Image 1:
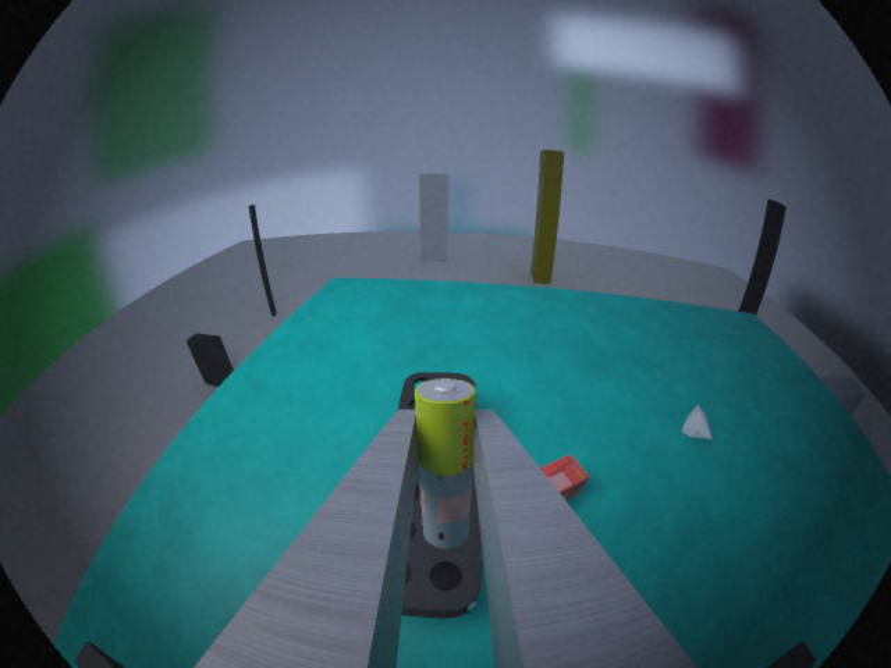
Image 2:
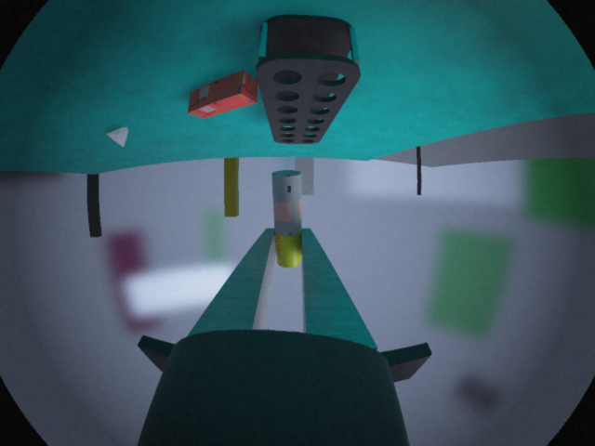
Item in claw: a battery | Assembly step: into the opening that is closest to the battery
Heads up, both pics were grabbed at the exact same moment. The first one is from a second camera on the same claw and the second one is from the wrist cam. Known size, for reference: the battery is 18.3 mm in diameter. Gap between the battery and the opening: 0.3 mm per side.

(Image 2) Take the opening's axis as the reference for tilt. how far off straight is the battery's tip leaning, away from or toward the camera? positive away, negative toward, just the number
-18°

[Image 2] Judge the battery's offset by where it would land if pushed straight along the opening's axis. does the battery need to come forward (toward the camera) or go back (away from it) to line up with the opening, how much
forward, 3.1 mm

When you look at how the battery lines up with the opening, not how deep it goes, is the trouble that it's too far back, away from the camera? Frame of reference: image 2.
Yes

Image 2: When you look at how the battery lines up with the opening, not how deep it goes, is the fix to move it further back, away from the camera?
No
